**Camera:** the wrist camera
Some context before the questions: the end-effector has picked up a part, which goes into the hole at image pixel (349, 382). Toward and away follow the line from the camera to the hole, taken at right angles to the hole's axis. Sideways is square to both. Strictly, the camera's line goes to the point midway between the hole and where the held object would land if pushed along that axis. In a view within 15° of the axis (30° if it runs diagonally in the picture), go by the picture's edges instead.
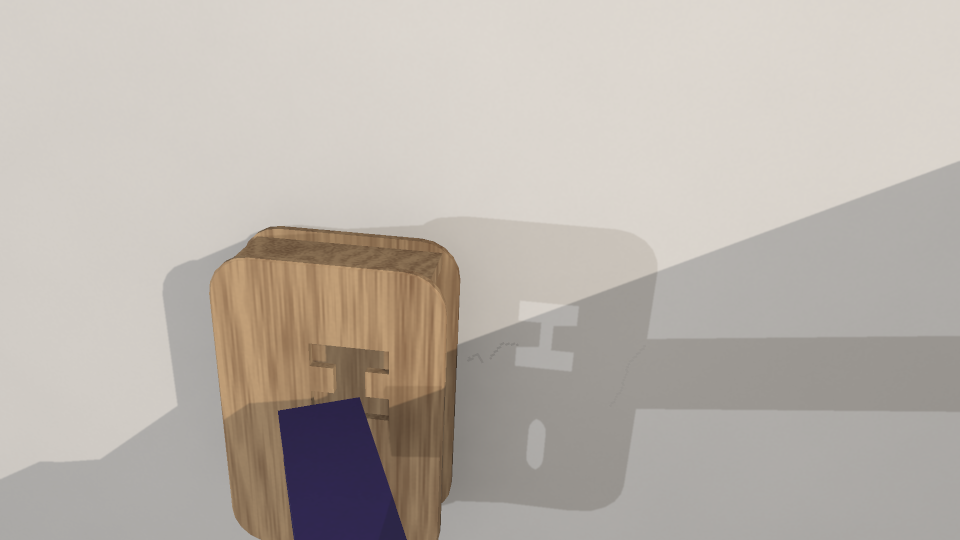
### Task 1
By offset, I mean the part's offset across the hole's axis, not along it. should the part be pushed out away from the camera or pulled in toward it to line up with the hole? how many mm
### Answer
pulled in toward the camera, 10.2 mm
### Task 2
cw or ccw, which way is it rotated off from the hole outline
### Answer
ccw
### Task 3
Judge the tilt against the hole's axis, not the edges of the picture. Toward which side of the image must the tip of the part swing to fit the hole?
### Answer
Right
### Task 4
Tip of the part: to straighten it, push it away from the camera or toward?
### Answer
Toward
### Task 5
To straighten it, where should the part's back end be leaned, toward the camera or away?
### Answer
It should be leaned away from the camera.
